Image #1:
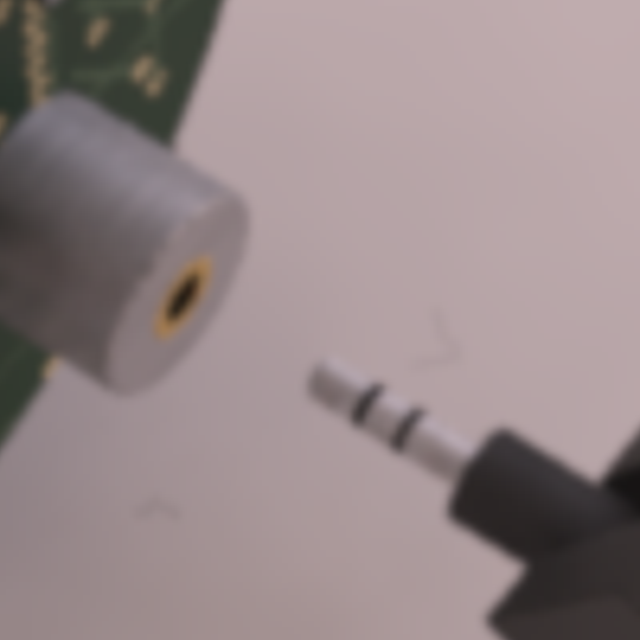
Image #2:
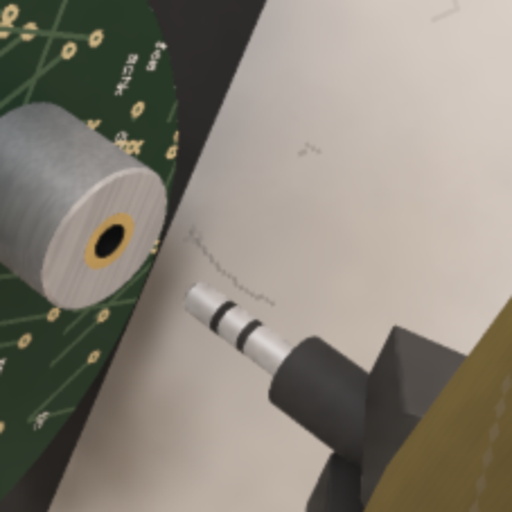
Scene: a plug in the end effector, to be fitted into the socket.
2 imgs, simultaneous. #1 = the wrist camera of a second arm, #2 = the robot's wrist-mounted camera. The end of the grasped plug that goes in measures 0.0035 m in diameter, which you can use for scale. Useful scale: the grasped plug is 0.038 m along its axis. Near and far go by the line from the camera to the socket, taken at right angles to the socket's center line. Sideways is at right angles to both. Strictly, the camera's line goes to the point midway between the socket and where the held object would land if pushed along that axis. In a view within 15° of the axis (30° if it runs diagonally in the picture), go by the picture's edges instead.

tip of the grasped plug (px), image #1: [317, 374]
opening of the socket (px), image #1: [182, 297]
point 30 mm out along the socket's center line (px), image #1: [522, 509]
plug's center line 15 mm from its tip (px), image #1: [489, 480]
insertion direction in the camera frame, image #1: [-0.80, -0.52, 0.31]
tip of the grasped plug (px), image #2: [192, 293]
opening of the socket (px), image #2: [109, 241]
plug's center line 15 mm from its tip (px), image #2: [303, 376]
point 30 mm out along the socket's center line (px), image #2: [325, 401]
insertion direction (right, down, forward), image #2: [-0.77, -0.47, 0.43]
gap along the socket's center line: 11.7 mm
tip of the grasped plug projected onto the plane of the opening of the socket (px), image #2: [113, 235]
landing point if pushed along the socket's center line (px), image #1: [188, 293]
